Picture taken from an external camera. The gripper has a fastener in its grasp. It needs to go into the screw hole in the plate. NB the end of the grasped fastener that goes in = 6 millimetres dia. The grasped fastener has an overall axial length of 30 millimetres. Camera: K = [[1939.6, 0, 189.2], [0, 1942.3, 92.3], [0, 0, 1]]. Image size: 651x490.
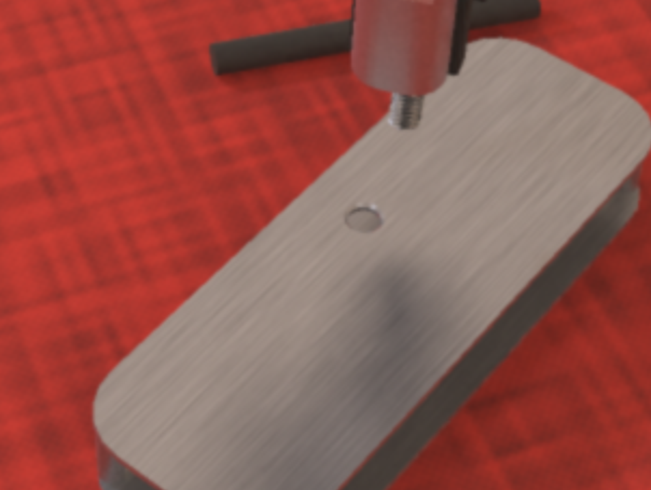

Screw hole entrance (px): [364, 217]
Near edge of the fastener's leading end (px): [403, 131]
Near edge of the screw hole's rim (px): [363, 230]
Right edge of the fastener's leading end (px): [419, 123]
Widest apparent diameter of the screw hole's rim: 34 px
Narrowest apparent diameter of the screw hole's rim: 25 px
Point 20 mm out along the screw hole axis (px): [370, 144]
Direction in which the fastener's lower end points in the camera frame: [-0.06, 0.75, 0.66]
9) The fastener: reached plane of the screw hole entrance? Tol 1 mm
No
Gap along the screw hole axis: 21.2 mm
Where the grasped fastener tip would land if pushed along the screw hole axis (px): [396, 198]
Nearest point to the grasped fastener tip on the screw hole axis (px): [370, 140]
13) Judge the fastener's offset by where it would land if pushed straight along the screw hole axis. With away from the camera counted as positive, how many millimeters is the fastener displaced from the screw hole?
5.6 mm
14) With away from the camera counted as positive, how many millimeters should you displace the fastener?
-5.6 mm
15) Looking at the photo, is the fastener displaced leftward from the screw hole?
No
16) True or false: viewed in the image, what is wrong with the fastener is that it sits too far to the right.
True
